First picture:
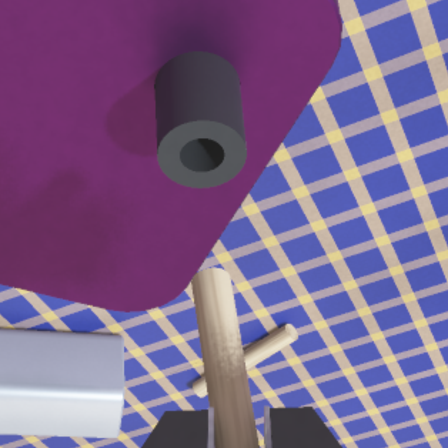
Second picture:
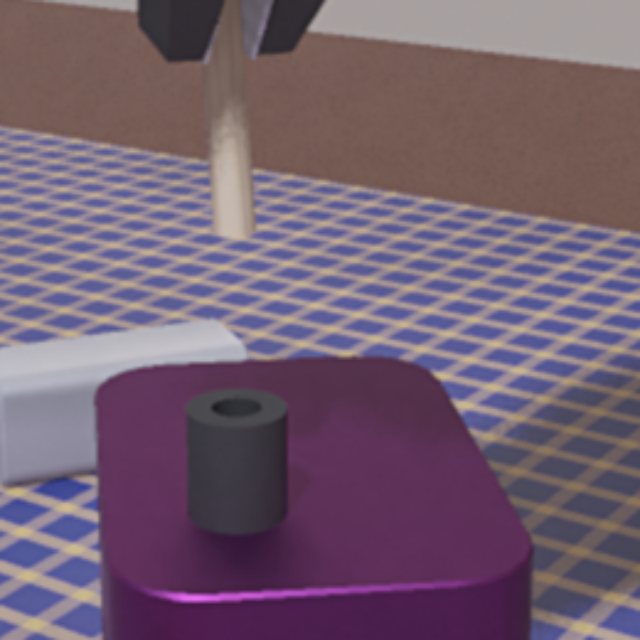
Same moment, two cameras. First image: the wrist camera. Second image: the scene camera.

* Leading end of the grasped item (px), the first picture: [211, 280]
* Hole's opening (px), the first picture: [202, 155]
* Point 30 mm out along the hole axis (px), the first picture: [214, 337]
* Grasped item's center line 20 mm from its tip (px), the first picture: [232, 419]
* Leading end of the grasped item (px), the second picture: [235, 230]
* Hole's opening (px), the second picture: [236, 407]
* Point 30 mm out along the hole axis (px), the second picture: [233, 156]
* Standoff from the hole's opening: 0.021 m
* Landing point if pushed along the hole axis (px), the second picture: [236, 407]
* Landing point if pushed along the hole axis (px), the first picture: [202, 154]
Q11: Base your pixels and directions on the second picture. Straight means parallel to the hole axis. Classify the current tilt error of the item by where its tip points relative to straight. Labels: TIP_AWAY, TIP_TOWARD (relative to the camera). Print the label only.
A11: TIP_AWAY
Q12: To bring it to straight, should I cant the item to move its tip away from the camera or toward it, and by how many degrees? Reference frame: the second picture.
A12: Tip toward the camera, 2°
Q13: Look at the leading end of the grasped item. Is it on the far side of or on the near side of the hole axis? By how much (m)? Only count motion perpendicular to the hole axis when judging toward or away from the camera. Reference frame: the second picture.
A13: 0.000 m
